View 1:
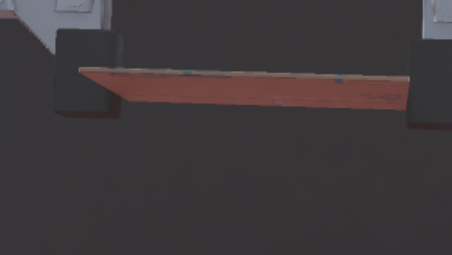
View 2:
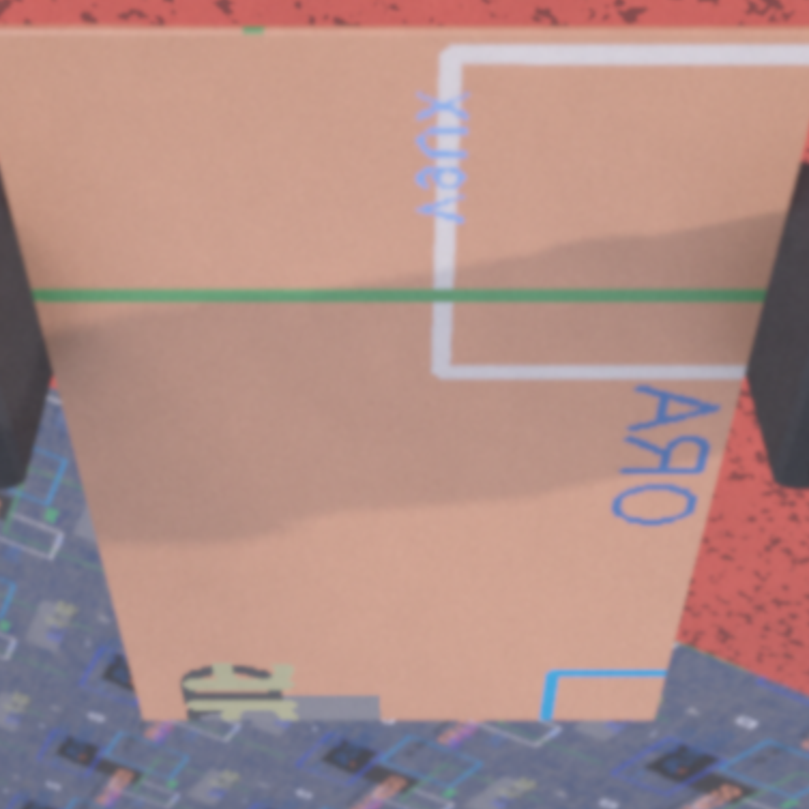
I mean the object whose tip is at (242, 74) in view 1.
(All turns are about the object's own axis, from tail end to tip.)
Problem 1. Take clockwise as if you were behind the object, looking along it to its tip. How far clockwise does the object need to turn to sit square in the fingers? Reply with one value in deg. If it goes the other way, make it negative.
0
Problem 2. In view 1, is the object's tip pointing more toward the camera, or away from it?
toward
